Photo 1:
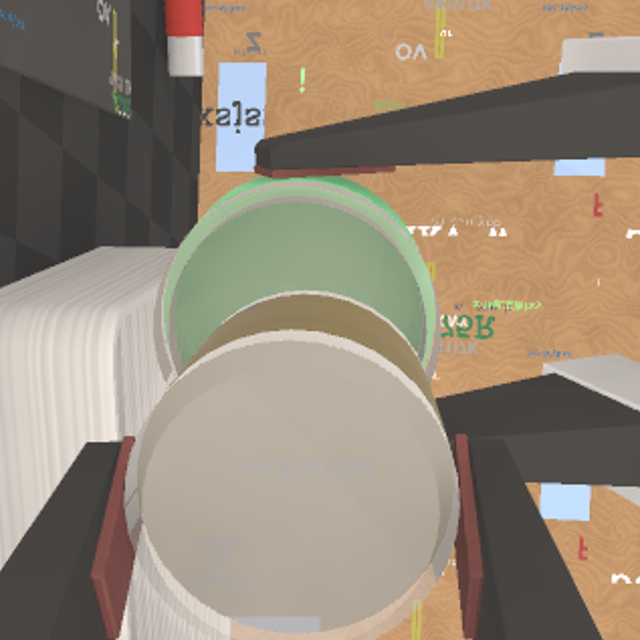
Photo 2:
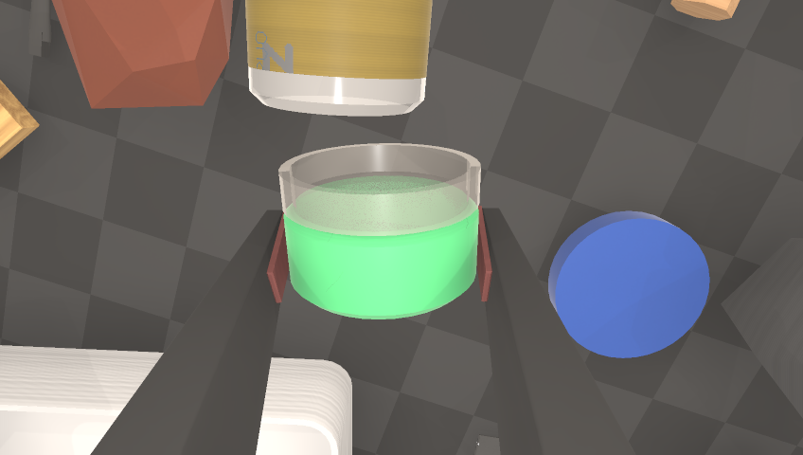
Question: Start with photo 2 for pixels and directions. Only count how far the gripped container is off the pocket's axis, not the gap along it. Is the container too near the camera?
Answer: Yes
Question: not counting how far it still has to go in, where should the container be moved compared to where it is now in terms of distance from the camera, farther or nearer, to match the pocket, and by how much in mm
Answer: farther, 1 mm
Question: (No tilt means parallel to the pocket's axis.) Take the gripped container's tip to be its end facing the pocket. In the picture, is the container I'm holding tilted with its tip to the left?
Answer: Yes
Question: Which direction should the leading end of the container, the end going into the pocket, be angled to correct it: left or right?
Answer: right
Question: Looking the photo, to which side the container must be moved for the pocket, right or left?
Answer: Right
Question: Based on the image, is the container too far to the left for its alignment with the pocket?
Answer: Yes
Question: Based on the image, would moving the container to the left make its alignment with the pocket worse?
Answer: Yes
